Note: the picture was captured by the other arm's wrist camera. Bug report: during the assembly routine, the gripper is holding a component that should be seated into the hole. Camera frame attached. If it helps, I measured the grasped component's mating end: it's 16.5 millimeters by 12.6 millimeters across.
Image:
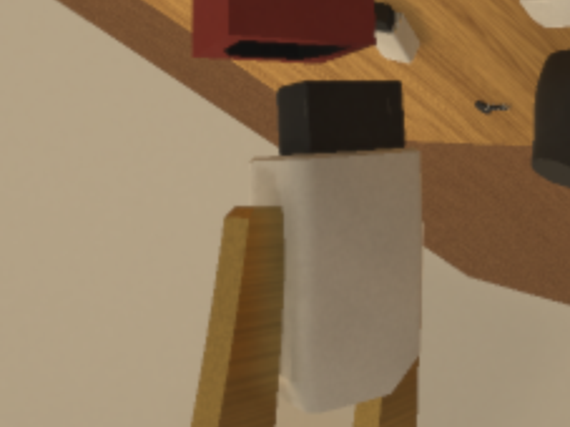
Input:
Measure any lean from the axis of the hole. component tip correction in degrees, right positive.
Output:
3
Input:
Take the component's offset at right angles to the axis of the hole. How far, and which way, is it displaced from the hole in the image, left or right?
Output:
7 mm right
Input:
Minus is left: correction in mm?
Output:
-7 mm
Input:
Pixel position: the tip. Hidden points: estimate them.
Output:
x=331, y=85
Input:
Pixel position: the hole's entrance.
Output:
x=280, y=51
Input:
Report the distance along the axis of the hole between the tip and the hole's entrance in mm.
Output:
5 mm
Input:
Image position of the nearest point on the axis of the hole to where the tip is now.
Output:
x=280, y=87
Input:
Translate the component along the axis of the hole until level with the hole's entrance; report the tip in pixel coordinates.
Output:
x=330, y=48
